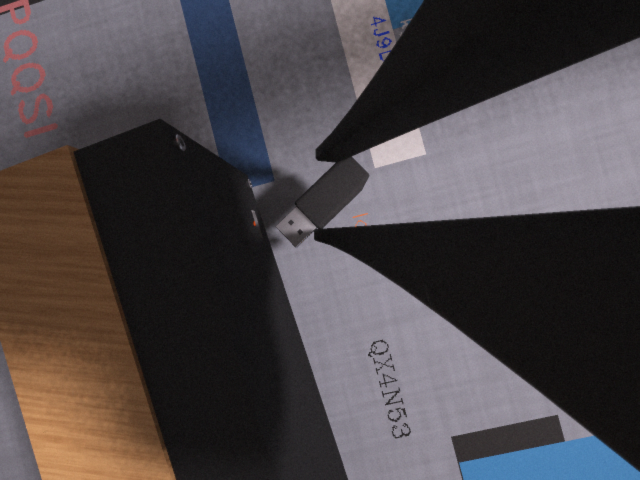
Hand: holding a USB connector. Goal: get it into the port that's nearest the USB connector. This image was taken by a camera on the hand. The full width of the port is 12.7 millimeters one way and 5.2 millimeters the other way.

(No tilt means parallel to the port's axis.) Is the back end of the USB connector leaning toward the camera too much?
No

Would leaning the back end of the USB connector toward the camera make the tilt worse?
No

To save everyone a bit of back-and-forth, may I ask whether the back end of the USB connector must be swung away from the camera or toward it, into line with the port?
Toward

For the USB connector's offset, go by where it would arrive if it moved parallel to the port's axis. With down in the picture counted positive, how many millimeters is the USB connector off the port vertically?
9.1 mm

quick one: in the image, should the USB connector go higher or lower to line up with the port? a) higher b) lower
a

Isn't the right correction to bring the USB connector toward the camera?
No

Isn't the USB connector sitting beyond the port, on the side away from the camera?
No

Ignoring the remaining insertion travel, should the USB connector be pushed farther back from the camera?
Yes.

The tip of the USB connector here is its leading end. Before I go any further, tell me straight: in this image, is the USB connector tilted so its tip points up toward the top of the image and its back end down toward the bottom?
No

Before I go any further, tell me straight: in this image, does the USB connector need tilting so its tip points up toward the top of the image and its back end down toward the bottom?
Yes
